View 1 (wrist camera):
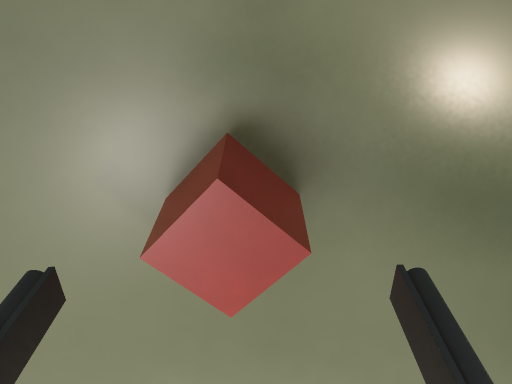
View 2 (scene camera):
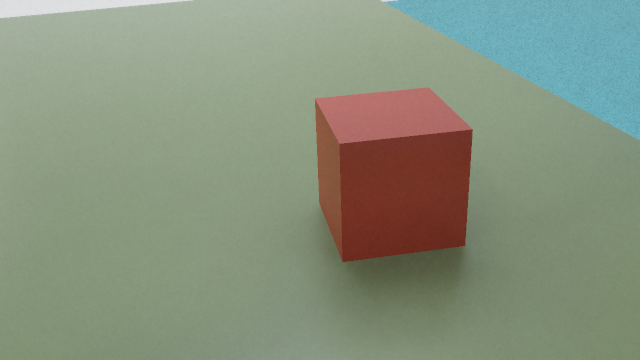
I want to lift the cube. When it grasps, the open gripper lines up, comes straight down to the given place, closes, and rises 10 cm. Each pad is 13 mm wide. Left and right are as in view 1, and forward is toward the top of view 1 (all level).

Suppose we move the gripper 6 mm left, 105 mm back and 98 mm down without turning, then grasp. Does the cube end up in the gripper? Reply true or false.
false

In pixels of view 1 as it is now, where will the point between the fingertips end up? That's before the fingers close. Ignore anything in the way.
(233, 301)
